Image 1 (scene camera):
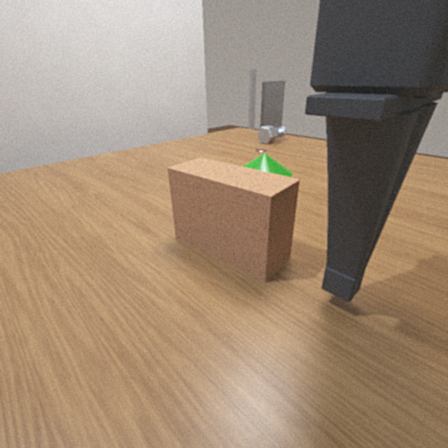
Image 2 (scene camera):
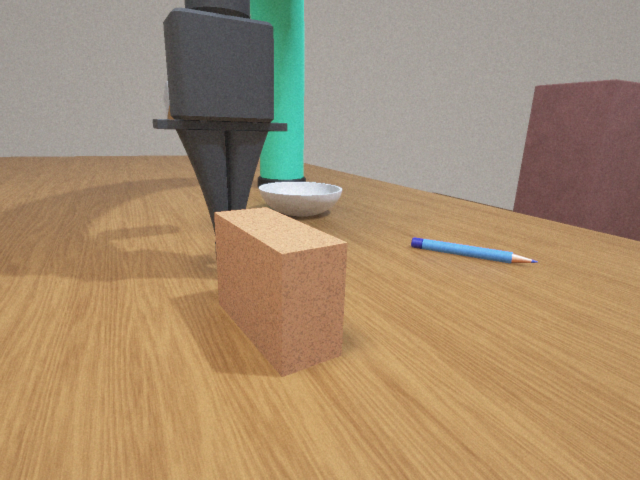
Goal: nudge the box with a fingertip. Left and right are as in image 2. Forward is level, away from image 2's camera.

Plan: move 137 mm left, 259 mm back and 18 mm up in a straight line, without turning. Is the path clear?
Yes
